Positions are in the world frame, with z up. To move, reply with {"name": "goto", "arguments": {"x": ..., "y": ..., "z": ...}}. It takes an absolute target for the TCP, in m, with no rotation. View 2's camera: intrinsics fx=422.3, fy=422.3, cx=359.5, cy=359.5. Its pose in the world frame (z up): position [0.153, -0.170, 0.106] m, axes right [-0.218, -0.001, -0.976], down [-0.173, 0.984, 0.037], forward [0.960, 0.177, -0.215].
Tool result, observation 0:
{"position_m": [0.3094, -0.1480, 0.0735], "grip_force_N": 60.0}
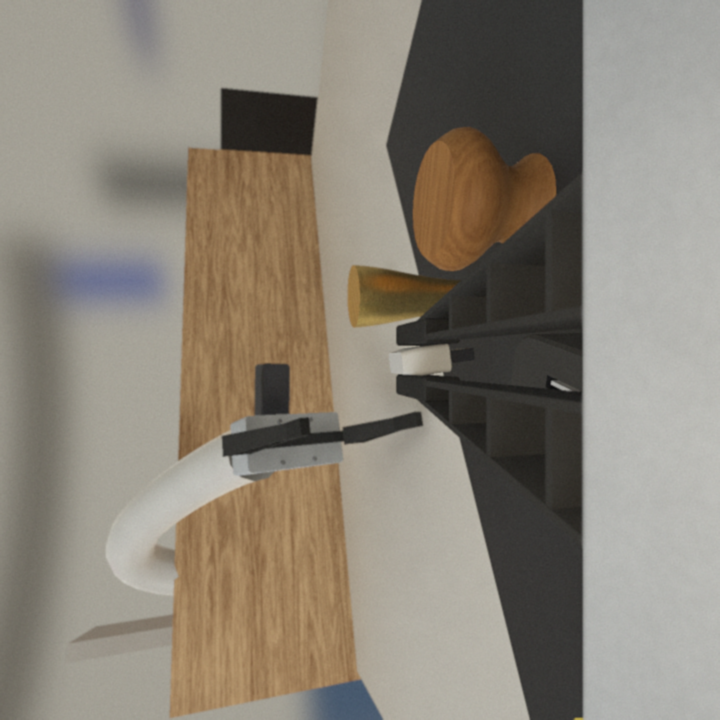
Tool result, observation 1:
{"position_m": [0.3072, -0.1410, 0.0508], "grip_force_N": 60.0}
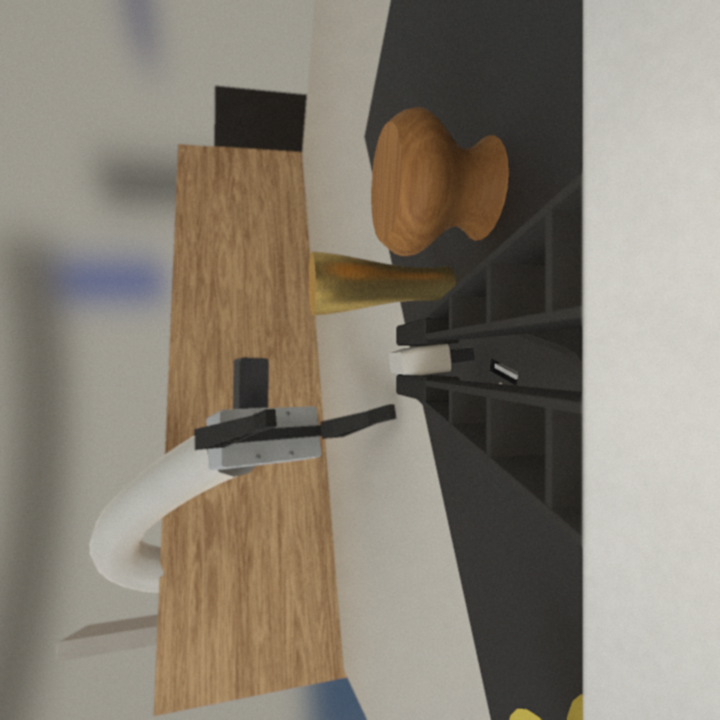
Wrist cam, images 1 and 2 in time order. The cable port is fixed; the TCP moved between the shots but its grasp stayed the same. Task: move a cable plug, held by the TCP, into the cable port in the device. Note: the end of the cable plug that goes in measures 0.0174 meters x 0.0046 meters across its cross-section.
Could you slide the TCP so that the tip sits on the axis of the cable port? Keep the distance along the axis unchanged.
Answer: {"name": "goto", "arguments": {"x": 0.2900, "y": -0.1374, "z": 0.0508}}

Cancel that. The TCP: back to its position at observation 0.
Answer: {"name": "goto", "arguments": {"x": 0.3094, "y": -0.1480, "z": 0.0735}}

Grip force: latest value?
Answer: 60.0 N
